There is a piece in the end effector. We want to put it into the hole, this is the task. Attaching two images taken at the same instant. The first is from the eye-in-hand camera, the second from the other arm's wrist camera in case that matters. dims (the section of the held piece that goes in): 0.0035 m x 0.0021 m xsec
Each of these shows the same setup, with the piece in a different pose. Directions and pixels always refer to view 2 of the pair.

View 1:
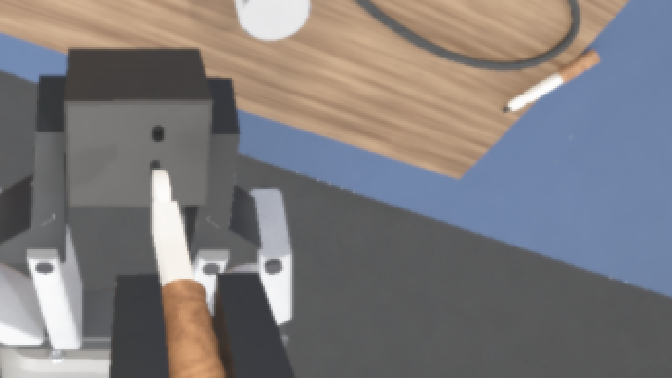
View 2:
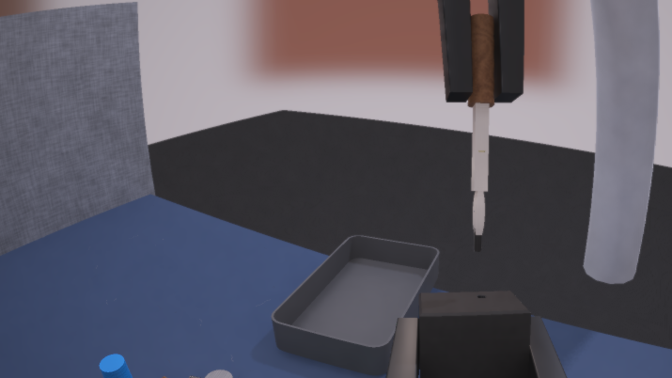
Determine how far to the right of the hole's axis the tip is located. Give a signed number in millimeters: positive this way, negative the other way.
-1

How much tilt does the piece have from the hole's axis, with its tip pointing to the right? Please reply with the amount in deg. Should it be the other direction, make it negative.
-2

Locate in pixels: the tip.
x=477, y=251

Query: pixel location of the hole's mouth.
x=481, y=296

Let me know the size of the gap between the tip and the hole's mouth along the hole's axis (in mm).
13 mm

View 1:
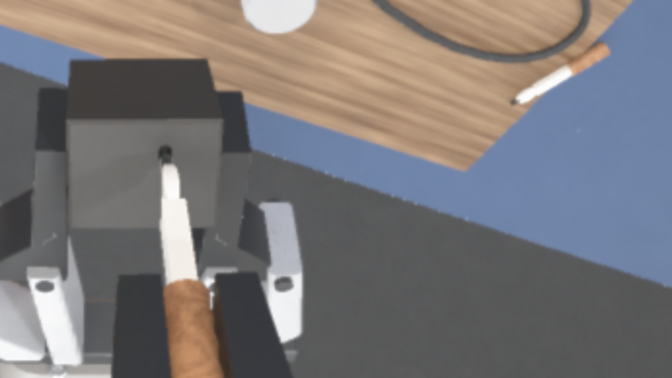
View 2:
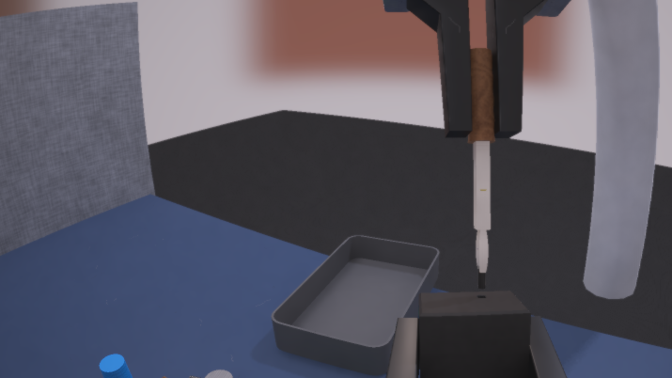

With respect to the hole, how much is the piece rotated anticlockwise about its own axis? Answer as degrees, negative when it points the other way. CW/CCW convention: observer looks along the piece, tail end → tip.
0

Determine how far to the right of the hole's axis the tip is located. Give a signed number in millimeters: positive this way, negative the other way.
0

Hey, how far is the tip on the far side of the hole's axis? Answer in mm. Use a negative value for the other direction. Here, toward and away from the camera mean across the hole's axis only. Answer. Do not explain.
0

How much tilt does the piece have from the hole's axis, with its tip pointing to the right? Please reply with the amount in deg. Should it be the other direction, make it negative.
0

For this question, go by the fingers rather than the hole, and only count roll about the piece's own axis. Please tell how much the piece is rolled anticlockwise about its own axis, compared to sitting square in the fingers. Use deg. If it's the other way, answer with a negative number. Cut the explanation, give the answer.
0

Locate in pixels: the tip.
x=481, y=287

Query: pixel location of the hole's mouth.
x=481, y=296

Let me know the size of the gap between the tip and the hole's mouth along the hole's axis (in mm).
3 mm

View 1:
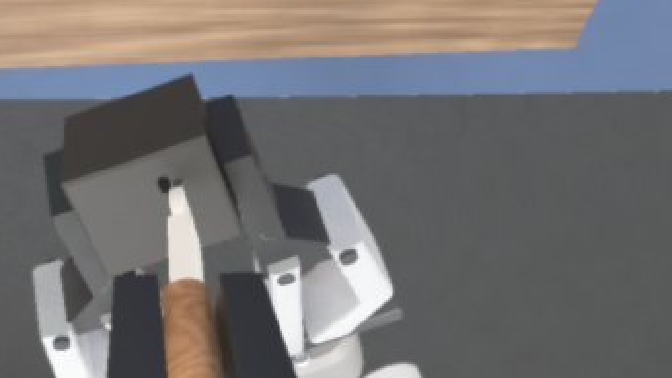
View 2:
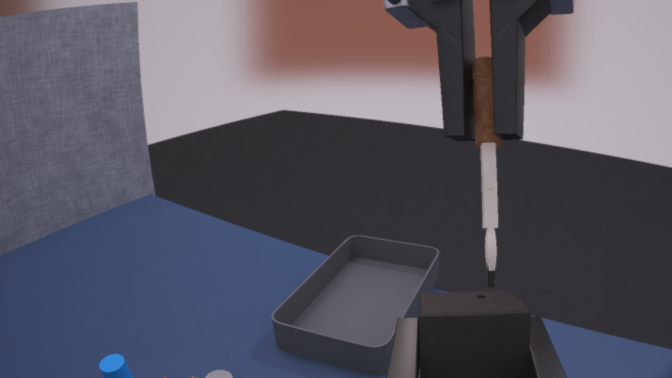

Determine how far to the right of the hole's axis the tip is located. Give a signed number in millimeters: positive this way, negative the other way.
+3

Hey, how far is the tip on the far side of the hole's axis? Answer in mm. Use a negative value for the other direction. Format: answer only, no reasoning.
+1

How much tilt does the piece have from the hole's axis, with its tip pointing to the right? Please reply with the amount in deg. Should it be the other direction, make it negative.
+1

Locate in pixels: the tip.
x=491, y=286

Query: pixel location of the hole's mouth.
x=481, y=296

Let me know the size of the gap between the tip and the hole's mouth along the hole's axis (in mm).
3 mm

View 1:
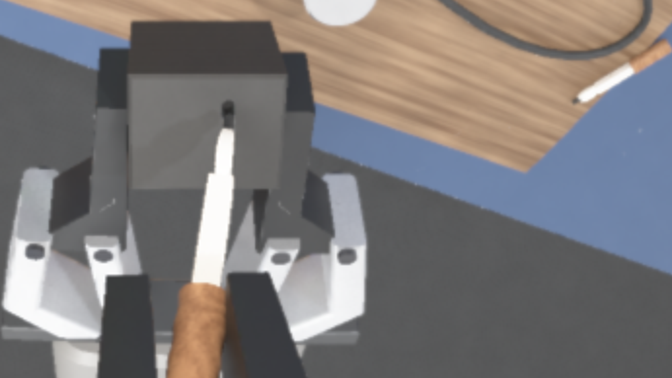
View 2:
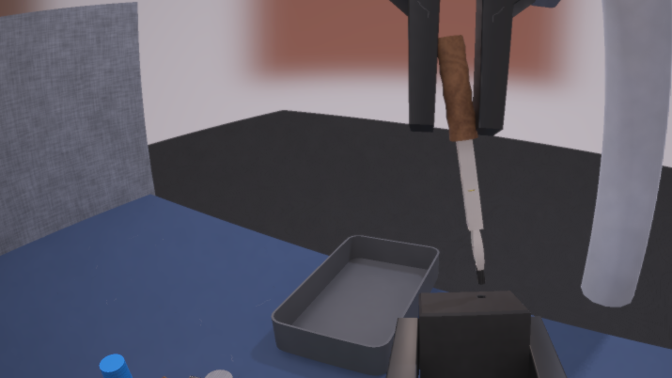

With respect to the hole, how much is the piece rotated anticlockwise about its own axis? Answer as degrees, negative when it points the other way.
-1

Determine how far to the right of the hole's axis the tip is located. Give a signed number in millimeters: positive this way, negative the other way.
0

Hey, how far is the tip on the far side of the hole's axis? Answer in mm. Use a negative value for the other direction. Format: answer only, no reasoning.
0

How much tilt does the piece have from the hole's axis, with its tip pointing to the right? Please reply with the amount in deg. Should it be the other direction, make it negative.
+6

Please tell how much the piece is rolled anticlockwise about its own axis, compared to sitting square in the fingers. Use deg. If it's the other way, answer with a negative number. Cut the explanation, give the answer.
+2

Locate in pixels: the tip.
x=481, y=282

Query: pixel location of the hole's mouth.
x=481, y=296

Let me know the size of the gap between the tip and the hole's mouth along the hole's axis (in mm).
4 mm

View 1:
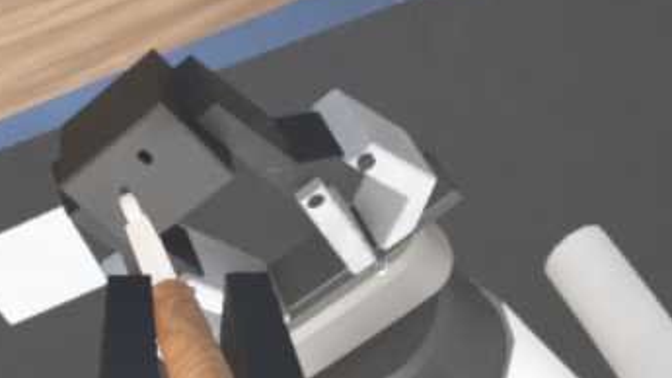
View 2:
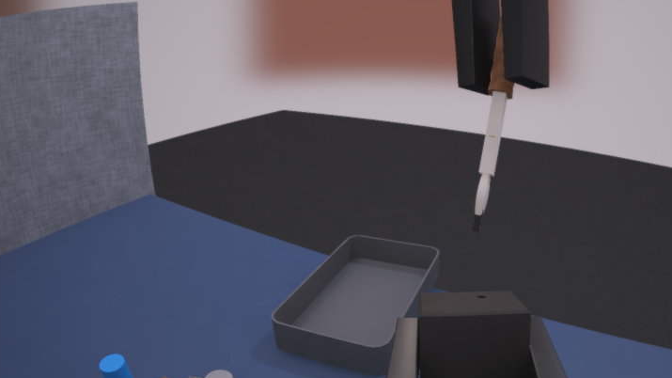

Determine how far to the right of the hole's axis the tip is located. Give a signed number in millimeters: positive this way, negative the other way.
-2

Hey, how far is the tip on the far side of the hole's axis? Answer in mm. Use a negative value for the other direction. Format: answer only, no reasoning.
+5

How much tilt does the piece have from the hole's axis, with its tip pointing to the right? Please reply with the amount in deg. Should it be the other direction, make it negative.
-11

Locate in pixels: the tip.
x=475, y=231

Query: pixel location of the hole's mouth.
x=481, y=296

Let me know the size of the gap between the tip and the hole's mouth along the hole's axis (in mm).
18 mm
